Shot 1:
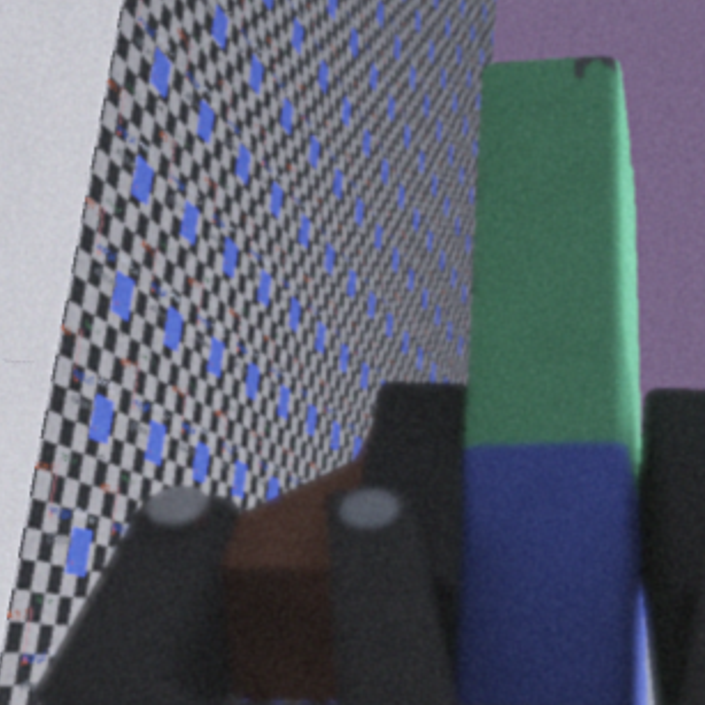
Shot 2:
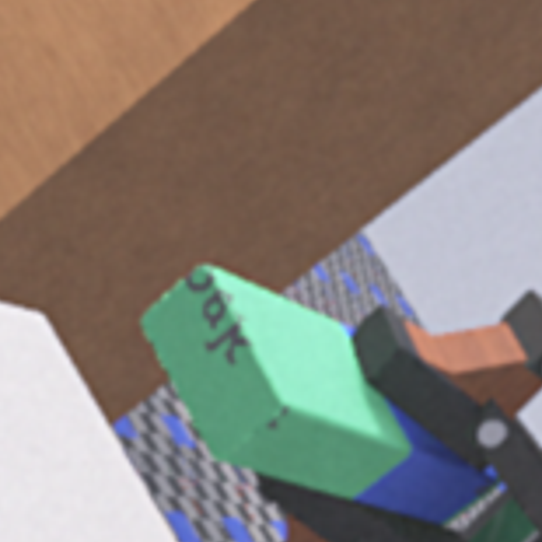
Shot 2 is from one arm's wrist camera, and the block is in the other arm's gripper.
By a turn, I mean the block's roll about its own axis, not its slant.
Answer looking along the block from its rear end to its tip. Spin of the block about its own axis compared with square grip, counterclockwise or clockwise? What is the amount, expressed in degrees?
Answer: 9° counterclockwise
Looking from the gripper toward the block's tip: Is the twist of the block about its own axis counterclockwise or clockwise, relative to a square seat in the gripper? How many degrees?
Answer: 9° counterclockwise
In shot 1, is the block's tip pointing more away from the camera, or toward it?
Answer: away
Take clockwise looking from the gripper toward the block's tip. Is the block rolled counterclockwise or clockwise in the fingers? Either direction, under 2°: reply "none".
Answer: counterclockwise
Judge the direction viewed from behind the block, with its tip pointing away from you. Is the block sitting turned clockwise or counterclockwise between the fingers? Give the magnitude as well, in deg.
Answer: 9° counterclockwise
